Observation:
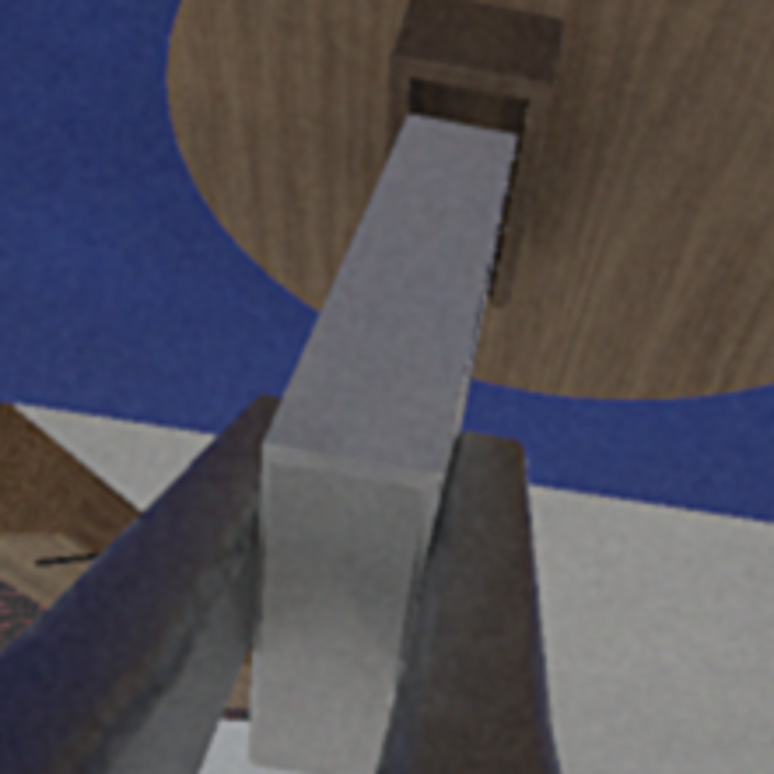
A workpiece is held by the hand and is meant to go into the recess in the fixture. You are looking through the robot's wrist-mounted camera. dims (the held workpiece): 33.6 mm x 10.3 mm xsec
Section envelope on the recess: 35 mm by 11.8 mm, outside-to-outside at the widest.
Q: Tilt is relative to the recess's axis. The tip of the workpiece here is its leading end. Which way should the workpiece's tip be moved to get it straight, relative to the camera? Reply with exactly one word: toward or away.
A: toward

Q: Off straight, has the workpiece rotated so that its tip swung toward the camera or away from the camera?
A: Away from the camera

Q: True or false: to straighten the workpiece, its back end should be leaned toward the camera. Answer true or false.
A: false
